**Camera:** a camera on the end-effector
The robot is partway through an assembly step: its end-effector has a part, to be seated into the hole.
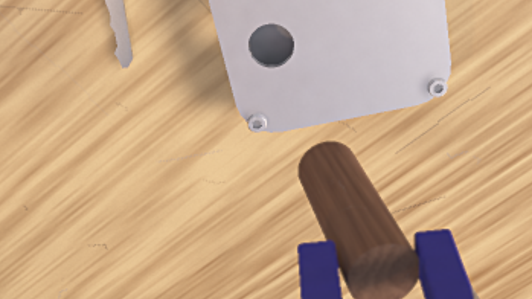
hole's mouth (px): (271, 46)
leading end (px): (327, 168)
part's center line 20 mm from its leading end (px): (350, 212)
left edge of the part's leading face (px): (297, 173)
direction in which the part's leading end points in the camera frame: [-0.22, -0.44, 0.87]
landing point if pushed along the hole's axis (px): (310, 63)
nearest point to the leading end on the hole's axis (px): (273, 146)
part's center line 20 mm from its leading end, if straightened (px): (334, 213)
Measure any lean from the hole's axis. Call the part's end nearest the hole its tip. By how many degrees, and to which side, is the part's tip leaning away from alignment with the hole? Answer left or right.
10 degrees, left
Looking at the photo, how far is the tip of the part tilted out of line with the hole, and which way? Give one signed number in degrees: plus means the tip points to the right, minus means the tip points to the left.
-10°
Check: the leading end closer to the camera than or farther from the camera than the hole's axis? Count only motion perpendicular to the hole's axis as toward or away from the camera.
farther
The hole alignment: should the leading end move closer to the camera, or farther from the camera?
closer
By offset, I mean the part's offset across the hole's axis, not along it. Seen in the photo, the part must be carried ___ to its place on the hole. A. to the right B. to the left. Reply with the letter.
B
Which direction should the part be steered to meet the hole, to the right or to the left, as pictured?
It should be steered to the left.
